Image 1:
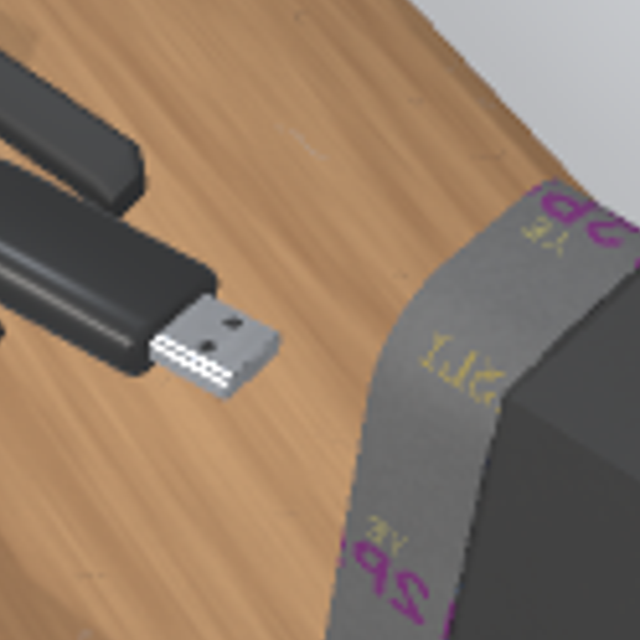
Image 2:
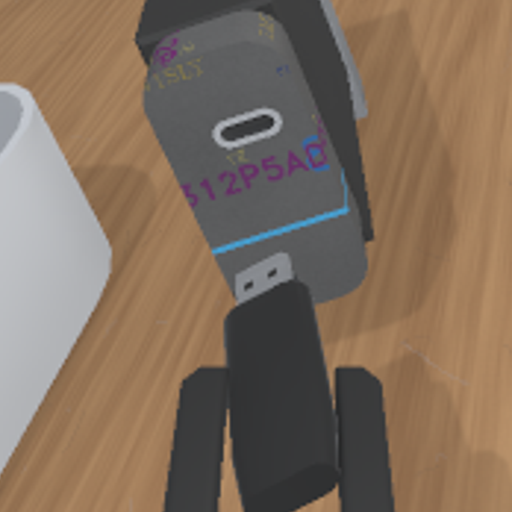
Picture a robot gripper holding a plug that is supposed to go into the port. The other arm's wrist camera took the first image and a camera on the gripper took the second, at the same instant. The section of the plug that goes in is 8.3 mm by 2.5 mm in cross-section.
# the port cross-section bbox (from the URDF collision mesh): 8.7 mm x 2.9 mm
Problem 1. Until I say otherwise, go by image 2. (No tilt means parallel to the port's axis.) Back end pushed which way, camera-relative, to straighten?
Away from the camera.

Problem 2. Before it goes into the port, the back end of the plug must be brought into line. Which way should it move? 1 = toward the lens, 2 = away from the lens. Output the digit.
2

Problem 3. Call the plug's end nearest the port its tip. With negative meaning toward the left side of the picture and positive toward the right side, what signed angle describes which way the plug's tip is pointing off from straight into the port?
-6°

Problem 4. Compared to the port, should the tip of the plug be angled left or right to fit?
Right.

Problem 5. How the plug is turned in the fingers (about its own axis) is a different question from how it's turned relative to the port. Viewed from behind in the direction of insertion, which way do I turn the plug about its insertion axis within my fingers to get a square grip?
Clockwise

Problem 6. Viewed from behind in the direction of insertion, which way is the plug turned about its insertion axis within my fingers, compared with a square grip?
Anticlockwise

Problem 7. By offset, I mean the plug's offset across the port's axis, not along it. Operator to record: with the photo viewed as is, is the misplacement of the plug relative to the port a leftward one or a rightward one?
Rightward

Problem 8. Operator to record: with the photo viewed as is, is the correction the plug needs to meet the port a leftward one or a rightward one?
Leftward

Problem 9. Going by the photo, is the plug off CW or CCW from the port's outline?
It's off 7° CCW.

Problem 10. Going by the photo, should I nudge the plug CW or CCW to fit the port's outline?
Nudge it 7° CW.

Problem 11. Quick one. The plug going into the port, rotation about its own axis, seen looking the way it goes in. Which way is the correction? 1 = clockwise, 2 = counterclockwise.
1

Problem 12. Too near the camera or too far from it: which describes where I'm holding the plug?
Too far from it.

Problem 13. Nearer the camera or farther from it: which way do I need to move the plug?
Nearer the camera.
